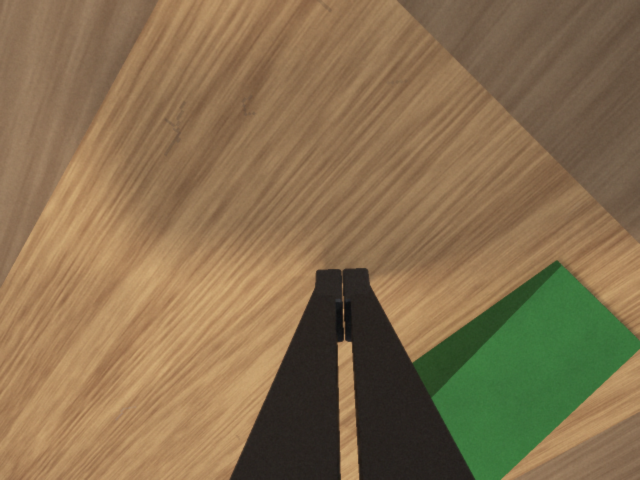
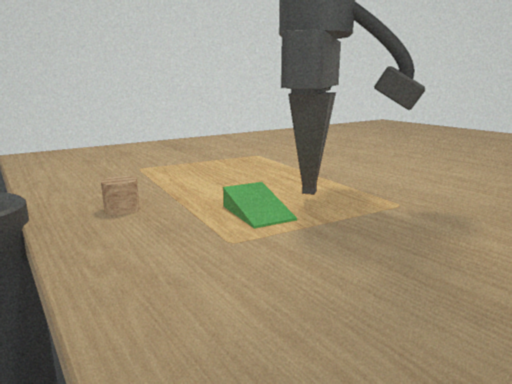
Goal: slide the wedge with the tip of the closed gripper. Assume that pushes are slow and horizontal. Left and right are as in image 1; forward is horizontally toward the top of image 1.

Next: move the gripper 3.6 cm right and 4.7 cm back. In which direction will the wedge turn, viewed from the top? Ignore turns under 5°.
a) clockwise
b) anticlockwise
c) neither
b

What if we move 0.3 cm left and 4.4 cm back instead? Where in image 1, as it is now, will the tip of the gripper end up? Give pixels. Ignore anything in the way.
(329, 394)

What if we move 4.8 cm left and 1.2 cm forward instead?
(167, 251)

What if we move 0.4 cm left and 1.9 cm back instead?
(326, 339)

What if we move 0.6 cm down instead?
(342, 276)

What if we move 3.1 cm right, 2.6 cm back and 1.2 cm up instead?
(448, 388)
